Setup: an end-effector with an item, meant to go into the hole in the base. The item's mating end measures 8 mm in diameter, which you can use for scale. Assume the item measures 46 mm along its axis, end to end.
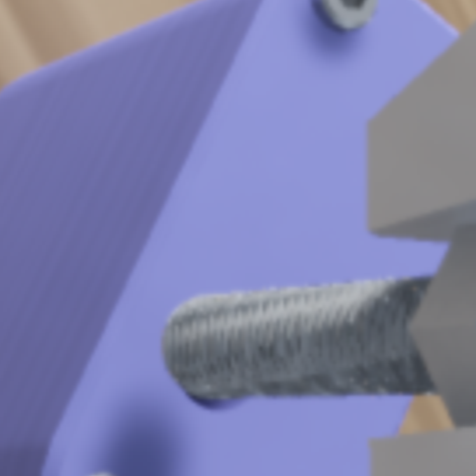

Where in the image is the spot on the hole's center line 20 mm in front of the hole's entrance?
(363, 336)
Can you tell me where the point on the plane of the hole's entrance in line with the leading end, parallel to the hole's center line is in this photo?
(173, 352)
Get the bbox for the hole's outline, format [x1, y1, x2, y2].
[172, 306, 261, 411]
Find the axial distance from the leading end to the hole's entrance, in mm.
5 mm
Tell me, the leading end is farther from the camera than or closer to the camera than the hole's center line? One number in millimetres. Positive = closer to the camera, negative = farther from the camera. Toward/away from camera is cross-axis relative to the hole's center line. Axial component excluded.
4
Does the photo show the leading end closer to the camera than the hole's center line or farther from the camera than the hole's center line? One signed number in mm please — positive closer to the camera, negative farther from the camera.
4
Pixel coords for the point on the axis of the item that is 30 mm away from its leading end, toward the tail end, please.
(426, 335)
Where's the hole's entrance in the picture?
(217, 359)
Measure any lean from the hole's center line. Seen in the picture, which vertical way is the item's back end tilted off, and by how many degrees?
Down, 3°
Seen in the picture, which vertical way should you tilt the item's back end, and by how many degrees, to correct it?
Up, 3°
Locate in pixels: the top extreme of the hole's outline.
(209, 307)
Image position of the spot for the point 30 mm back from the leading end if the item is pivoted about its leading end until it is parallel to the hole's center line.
(443, 308)
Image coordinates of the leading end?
(204, 347)
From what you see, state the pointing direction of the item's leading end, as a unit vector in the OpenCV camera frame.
[-0.57, -0.07, 0.82]
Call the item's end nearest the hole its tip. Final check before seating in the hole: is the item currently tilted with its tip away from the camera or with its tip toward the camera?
It is tilted with its tip 3° away from the camera.
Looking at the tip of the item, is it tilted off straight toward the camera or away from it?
Away
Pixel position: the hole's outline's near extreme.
(173, 366)
